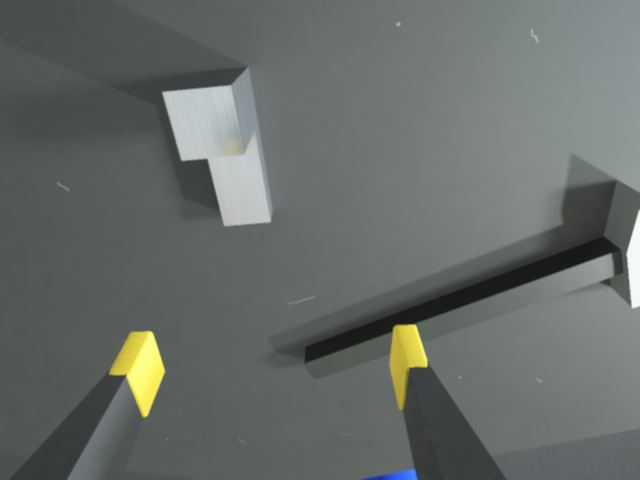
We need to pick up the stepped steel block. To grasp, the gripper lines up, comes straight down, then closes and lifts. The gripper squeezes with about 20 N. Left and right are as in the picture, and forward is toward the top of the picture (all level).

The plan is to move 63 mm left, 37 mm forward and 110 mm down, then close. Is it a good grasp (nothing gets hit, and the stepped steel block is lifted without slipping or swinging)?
No.

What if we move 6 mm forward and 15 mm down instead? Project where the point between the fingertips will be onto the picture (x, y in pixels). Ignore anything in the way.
(277, 302)

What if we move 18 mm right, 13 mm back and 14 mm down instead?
(329, 344)
